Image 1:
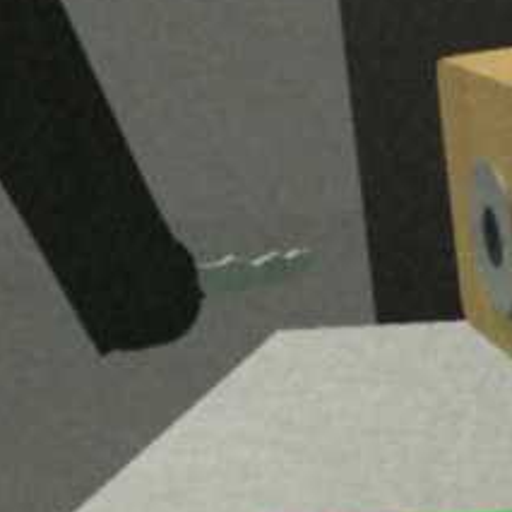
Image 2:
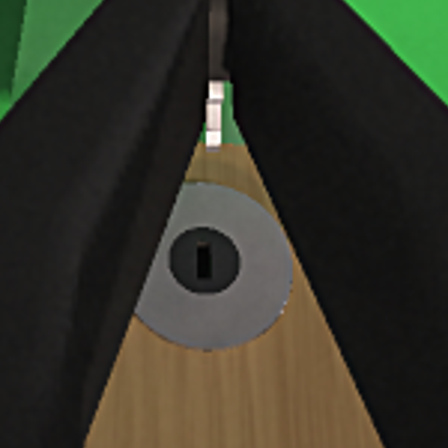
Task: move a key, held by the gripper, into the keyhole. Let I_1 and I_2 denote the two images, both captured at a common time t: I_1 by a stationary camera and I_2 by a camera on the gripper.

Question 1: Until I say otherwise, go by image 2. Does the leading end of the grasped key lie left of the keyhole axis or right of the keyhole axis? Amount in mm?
Left, 0.2 mm
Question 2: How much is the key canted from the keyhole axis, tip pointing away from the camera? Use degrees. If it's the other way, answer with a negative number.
-1
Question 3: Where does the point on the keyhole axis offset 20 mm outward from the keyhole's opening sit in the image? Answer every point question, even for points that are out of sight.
(209, 193)
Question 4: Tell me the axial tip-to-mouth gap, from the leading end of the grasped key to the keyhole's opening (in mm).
36.1 mm
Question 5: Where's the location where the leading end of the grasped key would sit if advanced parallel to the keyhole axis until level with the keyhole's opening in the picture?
(202, 274)
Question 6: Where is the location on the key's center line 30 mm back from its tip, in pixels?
(217, 10)
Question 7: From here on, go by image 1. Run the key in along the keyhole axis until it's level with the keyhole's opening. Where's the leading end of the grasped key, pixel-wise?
(491, 224)
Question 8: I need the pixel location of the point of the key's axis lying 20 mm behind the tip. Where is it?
(211, 278)
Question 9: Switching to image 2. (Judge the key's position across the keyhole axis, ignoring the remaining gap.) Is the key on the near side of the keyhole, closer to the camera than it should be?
Yes
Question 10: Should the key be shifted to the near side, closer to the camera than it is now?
No
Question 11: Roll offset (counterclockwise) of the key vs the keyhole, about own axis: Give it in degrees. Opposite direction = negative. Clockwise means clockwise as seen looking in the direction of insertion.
0
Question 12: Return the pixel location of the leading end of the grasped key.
(212, 146)
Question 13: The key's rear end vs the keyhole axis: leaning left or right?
Left
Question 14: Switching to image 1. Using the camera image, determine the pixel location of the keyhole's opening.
(492, 237)
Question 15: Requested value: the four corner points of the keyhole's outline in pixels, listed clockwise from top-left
(488, 218), (492, 220), (496, 255), (492, 253)
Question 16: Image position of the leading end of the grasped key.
(313, 257)
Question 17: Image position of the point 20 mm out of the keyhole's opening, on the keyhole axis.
(395, 254)
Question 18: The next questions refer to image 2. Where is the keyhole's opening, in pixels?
(204, 260)
